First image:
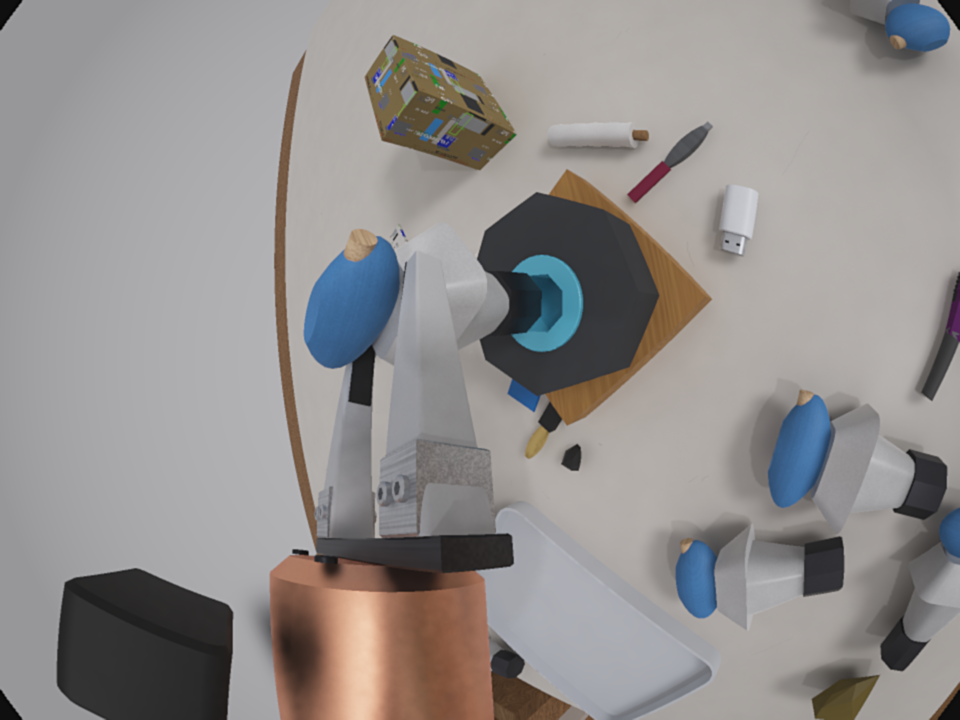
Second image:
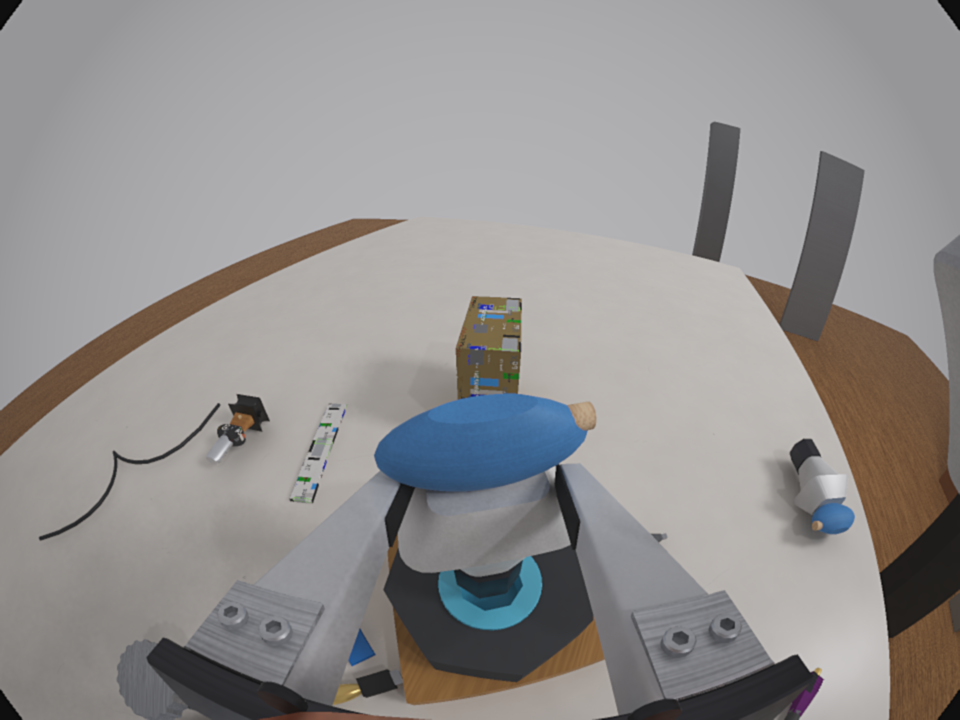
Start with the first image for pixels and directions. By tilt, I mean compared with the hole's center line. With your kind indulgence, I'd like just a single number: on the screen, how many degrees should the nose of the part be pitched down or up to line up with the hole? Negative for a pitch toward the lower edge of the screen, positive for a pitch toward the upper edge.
-2°

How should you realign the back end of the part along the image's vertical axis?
Tilt it up

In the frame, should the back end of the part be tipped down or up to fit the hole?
up

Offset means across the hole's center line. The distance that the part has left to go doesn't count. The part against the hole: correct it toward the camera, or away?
toward the camera

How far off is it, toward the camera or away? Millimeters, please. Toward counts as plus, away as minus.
-2 mm
